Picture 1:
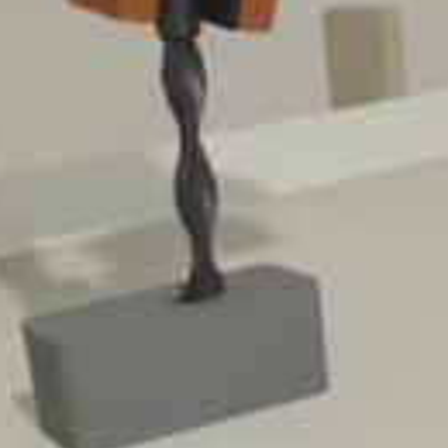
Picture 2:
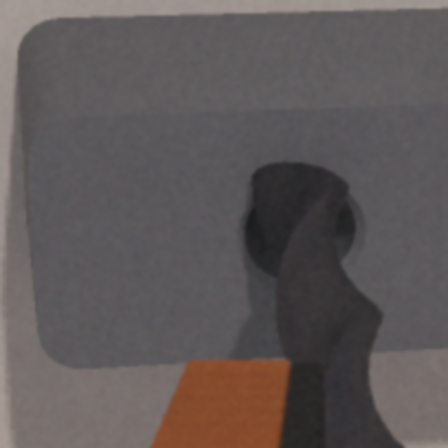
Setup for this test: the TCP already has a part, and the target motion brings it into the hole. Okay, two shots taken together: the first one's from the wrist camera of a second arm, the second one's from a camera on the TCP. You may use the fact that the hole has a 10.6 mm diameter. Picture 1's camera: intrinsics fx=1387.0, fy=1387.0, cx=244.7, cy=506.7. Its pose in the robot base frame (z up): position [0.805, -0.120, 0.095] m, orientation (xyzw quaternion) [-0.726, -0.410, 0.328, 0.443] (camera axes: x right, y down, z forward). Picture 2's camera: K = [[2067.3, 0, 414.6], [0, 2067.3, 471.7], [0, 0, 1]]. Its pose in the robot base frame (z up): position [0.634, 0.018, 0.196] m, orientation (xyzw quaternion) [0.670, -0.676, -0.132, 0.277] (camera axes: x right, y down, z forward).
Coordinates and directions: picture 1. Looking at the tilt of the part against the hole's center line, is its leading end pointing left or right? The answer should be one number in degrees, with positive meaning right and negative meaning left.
-1
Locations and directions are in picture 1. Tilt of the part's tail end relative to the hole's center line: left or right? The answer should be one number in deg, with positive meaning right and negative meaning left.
+1
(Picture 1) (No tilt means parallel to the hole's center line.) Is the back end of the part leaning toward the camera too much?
No
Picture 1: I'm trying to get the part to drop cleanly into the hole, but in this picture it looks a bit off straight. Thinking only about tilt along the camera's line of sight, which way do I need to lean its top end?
Toward the camera
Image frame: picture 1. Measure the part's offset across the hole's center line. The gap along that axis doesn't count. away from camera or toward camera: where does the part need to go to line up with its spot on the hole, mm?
away from camera, 5 mm
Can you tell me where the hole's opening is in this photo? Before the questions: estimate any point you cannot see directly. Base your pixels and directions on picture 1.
(191, 295)
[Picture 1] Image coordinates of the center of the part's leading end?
(205, 294)
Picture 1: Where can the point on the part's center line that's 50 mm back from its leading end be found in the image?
(179, 35)
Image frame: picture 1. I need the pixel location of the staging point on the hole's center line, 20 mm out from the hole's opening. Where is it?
(178, 199)
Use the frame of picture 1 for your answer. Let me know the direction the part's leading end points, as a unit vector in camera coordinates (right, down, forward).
[0.09, 0.94, 0.34]
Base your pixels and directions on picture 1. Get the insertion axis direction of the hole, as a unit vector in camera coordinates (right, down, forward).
[0.11, 0.91, 0.39]
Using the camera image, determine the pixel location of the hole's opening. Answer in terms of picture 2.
(301, 235)
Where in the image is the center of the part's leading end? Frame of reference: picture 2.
(298, 181)
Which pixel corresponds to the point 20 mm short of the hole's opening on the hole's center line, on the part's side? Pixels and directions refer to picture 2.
(337, 341)
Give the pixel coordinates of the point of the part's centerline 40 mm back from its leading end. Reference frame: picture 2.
(354, 429)
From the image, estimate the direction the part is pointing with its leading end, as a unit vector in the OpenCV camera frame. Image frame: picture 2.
[-0.15, -0.58, 0.80]
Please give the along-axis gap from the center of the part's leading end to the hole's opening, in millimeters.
1 mm
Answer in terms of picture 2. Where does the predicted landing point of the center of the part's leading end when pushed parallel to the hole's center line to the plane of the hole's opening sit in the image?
(296, 176)
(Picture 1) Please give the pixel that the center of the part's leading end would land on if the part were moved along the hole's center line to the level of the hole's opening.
(206, 300)
